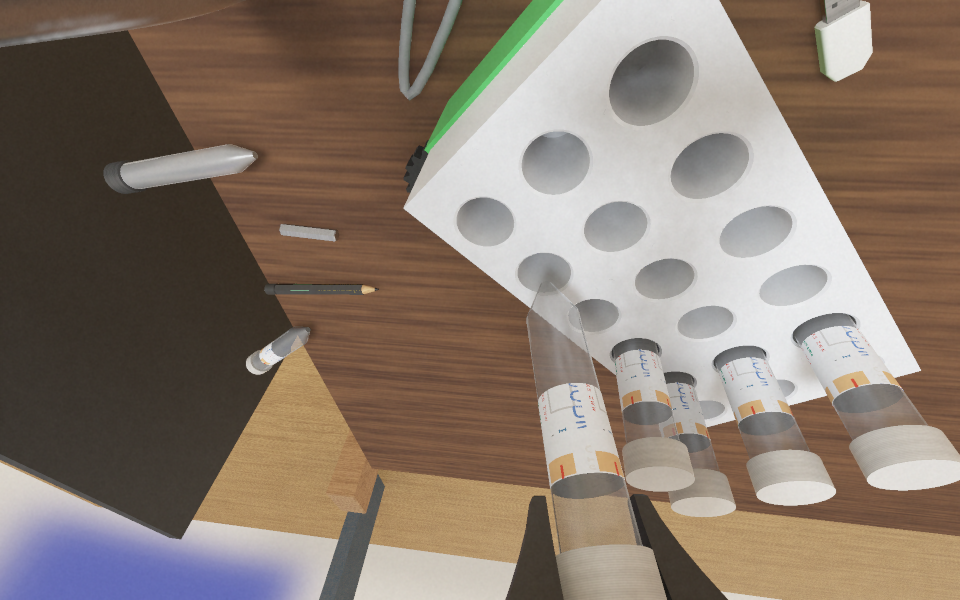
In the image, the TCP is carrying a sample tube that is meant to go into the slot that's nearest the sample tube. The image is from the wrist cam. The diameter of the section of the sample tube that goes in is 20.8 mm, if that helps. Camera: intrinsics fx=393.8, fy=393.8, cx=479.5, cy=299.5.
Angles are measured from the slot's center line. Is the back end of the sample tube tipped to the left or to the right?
right
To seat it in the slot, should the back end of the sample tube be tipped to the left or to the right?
left
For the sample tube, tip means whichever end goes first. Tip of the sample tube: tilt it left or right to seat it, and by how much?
Right by 8°
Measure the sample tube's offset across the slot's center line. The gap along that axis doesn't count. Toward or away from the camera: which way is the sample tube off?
Away from the camera
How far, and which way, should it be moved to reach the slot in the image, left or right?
0.9 mm left
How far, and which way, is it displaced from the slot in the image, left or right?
0.9 mm right
